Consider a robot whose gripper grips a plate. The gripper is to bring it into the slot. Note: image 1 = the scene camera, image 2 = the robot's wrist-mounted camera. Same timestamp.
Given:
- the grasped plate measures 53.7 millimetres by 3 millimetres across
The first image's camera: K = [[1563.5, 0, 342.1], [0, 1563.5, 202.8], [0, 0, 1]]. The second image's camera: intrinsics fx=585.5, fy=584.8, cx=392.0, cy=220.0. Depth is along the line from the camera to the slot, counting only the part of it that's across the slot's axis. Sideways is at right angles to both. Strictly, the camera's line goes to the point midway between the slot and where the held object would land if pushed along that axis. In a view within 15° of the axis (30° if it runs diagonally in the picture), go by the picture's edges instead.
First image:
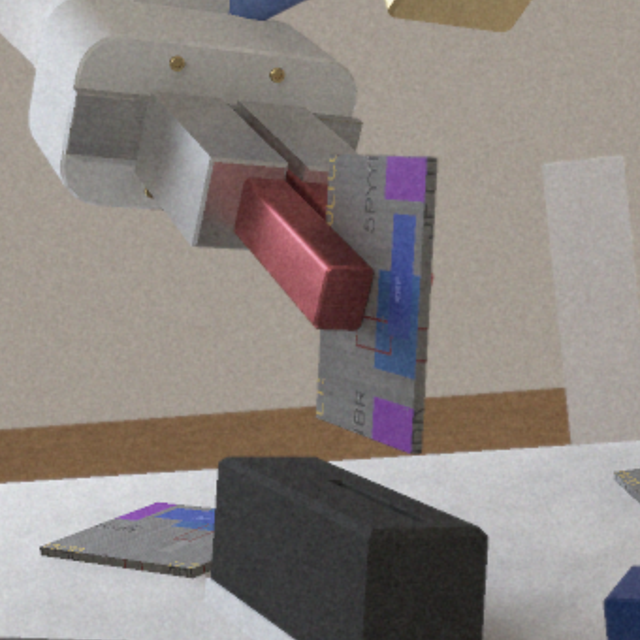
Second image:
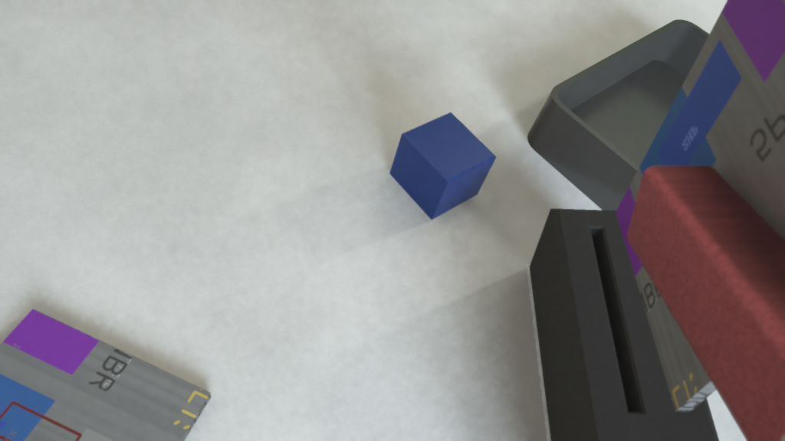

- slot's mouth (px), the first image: [378, 499]
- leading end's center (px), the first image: [365, 435]
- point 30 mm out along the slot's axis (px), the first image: [386, 379]
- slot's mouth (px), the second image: [614, 309]
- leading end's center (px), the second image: [648, 300]
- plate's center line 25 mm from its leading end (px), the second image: [693, 238]
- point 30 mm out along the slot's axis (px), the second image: [656, 245]
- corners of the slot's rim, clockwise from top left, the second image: [590, 227], [602, 227], [643, 411], [629, 411]
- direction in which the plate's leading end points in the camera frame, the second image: [-0.03, 0.61, 0.79]
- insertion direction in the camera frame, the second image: [-0.01, 0.60, 0.80]
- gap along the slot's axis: 15 mm
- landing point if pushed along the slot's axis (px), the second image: [626, 329]
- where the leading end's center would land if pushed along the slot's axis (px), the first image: [361, 495]
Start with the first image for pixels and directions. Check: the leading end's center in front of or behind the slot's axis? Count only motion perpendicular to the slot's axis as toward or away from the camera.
behind
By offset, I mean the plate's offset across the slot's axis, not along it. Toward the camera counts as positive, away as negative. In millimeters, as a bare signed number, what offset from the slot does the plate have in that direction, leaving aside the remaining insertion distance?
-4
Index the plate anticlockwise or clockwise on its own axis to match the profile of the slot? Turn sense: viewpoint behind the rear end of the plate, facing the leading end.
clockwise
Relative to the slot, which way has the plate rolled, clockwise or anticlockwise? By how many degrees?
2° anticlockwise
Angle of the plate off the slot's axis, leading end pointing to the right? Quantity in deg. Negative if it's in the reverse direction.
1
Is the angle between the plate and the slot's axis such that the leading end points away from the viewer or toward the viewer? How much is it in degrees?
1° away
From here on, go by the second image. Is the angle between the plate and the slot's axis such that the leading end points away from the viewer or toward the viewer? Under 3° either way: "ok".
ok
